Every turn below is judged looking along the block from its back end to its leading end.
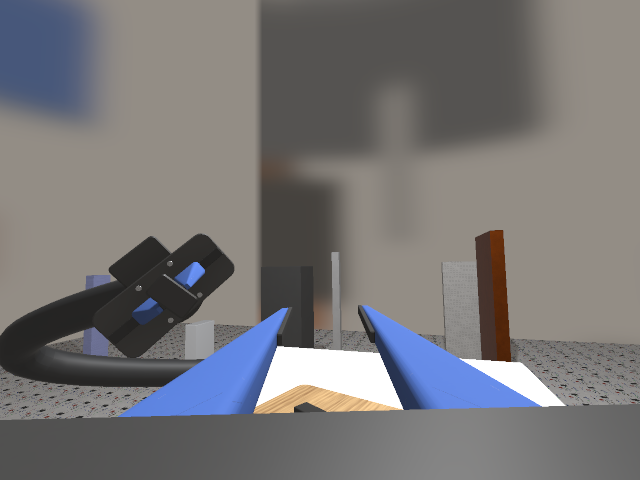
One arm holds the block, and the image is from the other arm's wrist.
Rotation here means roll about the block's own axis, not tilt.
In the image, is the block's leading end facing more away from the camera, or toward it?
Toward
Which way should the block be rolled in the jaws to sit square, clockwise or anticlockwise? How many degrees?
Anticlockwise, 9°
